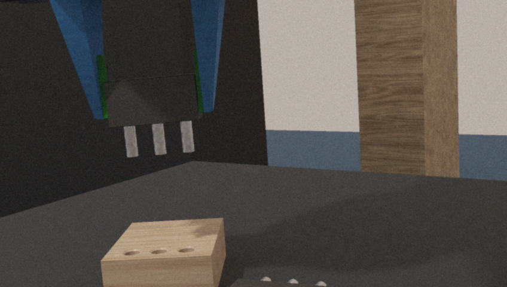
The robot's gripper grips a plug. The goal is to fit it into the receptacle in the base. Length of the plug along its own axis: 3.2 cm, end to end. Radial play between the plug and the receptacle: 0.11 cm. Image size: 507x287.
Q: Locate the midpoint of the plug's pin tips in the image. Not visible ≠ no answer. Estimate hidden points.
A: (160, 153)
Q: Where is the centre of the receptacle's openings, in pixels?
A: (159, 250)
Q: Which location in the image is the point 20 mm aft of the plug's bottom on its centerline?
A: (155, 106)
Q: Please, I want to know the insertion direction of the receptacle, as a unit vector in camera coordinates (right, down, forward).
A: [0.07, 0.99, 0.15]
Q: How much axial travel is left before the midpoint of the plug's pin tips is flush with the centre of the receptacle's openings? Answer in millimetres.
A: 43.0 mm
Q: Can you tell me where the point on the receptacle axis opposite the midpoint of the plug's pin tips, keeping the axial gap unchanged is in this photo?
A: (149, 153)
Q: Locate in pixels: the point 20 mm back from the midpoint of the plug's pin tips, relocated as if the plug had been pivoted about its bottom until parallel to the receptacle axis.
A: (156, 106)
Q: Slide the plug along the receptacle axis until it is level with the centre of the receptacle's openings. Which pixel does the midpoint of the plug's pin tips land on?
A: (169, 251)
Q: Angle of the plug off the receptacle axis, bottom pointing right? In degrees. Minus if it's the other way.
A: 1
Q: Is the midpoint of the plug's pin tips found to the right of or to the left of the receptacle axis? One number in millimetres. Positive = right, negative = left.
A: 4.6
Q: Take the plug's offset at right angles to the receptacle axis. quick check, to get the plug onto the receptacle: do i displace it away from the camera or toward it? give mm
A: away from the camera, 2.6 mm
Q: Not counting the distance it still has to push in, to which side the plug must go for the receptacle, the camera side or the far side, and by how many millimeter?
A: To the far side, 2.6 mm.
